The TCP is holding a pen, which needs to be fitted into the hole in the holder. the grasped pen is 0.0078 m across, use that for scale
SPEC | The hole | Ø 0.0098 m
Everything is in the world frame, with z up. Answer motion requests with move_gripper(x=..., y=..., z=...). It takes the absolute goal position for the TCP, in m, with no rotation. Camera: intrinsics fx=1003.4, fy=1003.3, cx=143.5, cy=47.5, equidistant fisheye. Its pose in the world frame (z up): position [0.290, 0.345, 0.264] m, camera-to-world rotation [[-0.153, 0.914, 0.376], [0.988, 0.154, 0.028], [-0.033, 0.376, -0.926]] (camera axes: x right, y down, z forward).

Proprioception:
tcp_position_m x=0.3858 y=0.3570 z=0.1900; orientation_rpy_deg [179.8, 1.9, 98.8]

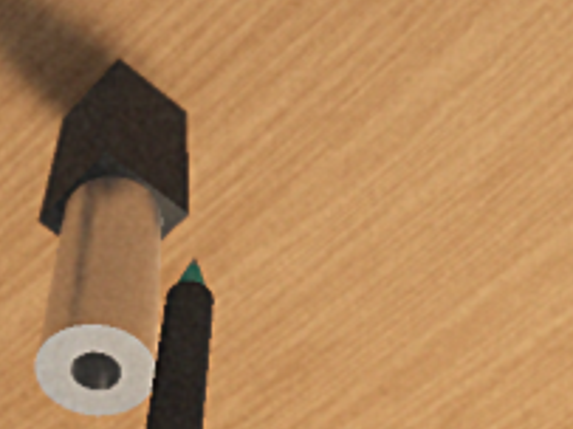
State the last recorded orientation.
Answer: [179.8, 1.9, 98.8]

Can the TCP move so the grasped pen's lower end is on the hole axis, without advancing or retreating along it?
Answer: move_gripper(x=0.4204, y=0.3439, z=0.1900)

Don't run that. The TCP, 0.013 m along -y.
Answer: move_gripper(x=0.3858, y=0.3440, z=0.1900)
